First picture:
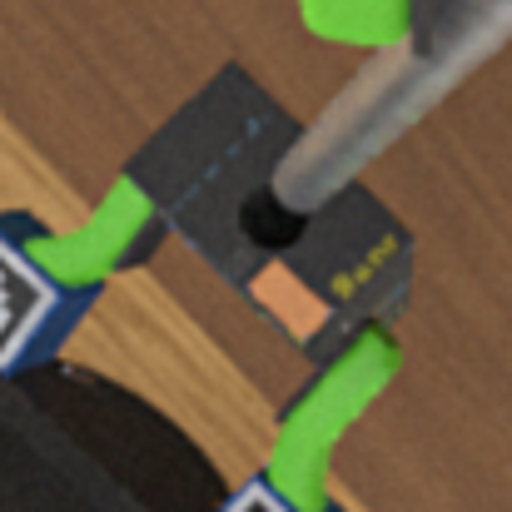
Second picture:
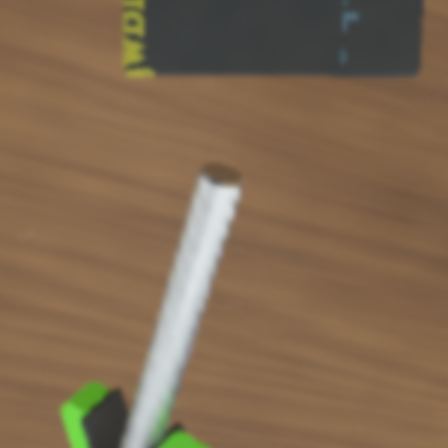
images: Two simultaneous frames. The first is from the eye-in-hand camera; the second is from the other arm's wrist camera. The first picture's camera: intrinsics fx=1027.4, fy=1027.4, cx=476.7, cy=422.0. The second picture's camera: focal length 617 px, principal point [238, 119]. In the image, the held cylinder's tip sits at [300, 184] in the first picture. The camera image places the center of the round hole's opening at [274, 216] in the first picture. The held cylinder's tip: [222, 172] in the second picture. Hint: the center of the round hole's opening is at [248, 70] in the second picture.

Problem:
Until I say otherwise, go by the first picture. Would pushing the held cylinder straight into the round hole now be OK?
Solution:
Not yet. Tilt the held cylinder's back end 19.4° to the left, pivoting on its tip. Move the held cylinder 4 mm to the left. Then slide it straight in.

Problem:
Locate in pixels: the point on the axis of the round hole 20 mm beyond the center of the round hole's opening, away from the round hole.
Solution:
[250, 166]

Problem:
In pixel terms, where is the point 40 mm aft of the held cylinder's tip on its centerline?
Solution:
[444, 37]

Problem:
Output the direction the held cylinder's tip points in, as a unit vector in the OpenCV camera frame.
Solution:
[-0.41, 0.04, 0.91]

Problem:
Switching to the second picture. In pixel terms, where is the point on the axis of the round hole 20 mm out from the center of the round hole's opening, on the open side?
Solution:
[245, 239]

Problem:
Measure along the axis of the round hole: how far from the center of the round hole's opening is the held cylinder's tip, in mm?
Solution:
13 mm

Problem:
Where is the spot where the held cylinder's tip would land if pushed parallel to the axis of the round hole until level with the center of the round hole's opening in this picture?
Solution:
[223, 68]

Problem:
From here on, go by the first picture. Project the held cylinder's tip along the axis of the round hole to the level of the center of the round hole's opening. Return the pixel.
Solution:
[310, 213]

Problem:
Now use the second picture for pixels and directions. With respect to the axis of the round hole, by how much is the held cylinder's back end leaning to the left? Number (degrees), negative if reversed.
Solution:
14.7

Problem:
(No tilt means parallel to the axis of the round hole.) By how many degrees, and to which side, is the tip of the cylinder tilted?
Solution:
14.7° to the right
